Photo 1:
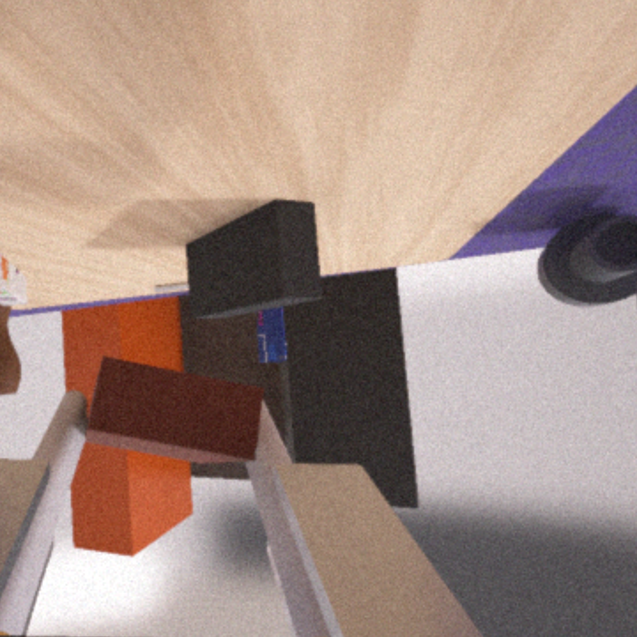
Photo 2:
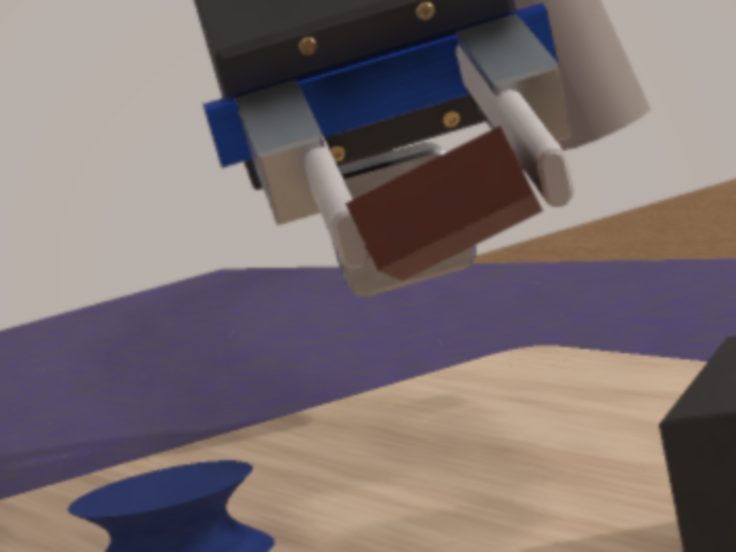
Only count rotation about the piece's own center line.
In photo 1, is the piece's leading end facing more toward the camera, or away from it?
Away
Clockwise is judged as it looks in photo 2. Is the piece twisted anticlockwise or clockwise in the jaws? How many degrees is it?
Anticlockwise, 9 degrees
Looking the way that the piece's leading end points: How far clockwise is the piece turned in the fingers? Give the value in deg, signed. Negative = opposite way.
9
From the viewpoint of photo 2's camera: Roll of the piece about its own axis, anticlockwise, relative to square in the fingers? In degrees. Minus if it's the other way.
9
